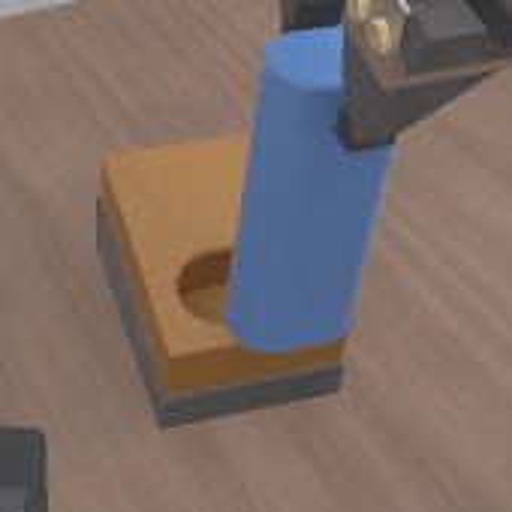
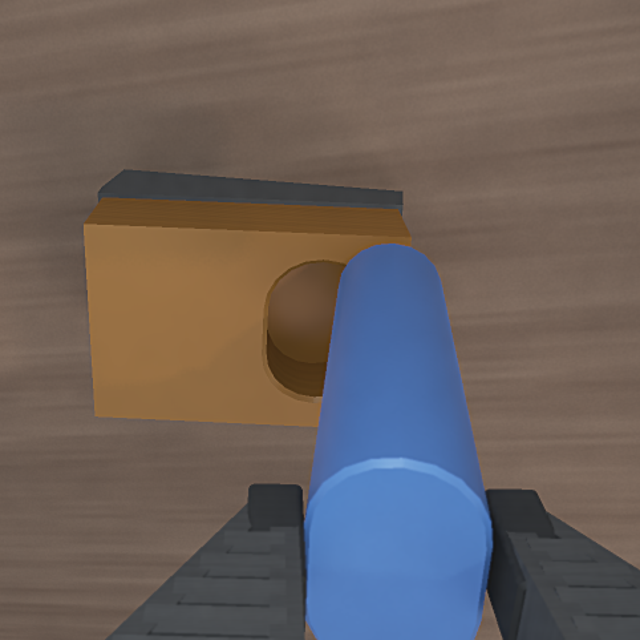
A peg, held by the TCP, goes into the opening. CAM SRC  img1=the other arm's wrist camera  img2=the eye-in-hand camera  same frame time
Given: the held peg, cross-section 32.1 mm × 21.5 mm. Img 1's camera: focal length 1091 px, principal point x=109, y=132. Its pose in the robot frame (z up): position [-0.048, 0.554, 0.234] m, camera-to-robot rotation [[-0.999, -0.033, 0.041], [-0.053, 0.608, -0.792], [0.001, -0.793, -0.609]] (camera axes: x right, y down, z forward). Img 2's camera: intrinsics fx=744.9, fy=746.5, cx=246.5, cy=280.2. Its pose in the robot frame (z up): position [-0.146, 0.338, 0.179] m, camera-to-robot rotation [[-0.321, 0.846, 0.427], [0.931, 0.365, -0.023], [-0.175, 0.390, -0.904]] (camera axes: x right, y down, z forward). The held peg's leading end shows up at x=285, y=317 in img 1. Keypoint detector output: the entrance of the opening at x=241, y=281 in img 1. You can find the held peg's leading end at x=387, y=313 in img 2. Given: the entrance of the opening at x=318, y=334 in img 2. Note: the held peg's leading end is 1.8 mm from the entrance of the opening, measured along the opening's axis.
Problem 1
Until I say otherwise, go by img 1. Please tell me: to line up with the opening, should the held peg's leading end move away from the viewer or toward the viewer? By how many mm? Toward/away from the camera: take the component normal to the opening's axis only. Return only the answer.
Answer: away, 8.9 mm
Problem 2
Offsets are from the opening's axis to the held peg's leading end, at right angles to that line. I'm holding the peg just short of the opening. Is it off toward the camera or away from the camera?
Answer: It's off toward the camera.
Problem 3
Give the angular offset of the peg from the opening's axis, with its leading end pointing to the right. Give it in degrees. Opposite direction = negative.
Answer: 2
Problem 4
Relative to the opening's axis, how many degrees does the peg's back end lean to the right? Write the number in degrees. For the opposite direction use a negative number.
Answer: -2
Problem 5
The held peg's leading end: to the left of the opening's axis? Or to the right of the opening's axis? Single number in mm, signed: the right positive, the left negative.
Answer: 12.8
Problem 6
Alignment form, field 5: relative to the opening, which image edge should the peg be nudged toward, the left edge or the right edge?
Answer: Left edge
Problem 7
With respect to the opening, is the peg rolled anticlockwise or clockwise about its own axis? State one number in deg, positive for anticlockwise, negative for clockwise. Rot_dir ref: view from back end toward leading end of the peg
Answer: 2
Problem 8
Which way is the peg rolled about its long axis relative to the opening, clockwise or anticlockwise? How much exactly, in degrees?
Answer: anticlockwise, 2°
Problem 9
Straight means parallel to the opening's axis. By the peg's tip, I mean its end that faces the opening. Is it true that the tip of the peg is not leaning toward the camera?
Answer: No
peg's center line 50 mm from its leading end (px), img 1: x=317, y=161
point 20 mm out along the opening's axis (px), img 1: x=251, y=232
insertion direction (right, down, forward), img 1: [-0.04, 0.70, 0.71]
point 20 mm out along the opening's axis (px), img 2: x=324, y=382
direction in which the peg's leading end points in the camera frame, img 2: [0.17, -0.35, 0.92]
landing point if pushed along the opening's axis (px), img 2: x=386, y=310
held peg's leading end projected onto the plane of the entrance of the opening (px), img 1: x=284, y=321
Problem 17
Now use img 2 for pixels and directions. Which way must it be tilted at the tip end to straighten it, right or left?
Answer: left
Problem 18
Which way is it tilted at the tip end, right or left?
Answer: right
